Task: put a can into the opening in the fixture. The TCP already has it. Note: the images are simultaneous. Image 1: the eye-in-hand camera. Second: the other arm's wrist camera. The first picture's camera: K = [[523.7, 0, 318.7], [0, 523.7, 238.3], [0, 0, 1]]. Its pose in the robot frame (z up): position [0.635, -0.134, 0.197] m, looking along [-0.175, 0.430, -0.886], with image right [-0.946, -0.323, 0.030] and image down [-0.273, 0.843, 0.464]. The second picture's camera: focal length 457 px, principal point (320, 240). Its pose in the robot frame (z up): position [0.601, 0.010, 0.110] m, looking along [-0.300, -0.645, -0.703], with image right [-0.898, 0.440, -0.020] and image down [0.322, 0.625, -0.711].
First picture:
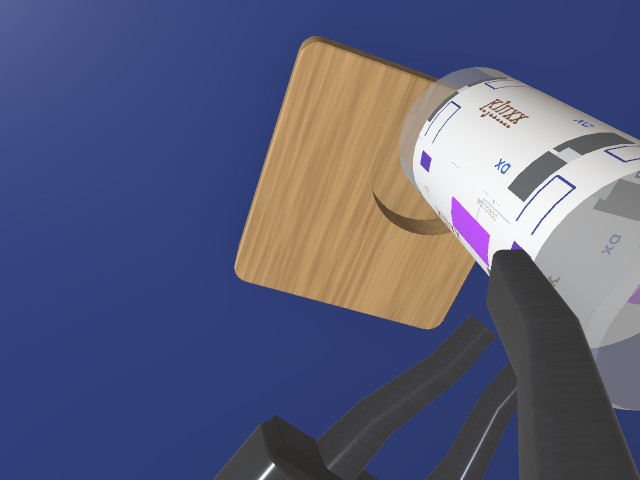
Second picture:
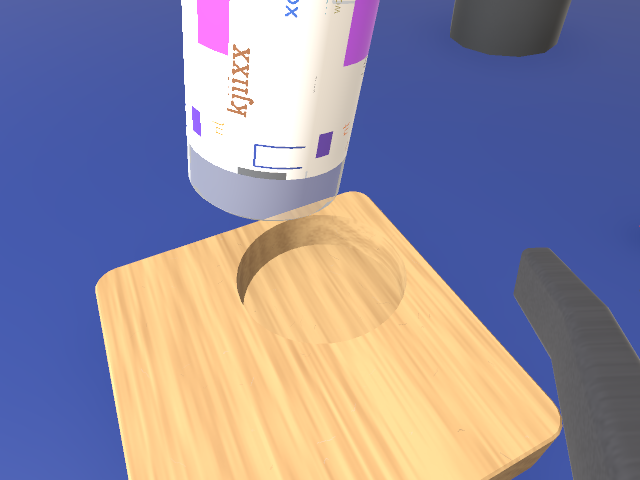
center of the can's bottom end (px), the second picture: (265, 179)
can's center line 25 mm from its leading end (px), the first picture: (497, 163)
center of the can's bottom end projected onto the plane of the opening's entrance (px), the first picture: (444, 116)

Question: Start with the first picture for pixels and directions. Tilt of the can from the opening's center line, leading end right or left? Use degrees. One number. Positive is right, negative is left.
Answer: -10

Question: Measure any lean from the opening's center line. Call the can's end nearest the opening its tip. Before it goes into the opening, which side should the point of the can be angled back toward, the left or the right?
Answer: It should be angled back toward the right.

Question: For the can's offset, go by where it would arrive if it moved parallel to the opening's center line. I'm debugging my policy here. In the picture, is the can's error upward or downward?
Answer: Upward

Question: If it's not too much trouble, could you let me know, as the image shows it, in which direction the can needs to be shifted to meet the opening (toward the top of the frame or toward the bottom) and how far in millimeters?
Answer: Toward the bottom of the frame, 24.0 mm

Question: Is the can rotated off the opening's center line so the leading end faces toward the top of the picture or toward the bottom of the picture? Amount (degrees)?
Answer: 4 deg up

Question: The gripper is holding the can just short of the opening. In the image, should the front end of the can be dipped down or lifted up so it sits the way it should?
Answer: down
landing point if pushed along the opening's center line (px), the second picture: (272, 236)
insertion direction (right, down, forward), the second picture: [0.02, 0.71, 0.70]
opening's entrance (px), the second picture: (321, 270)
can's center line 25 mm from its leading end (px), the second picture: (272, 104)
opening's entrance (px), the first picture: (438, 175)
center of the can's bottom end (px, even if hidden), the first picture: (462, 135)
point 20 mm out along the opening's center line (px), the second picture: (320, 226)
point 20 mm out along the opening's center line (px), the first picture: (450, 194)
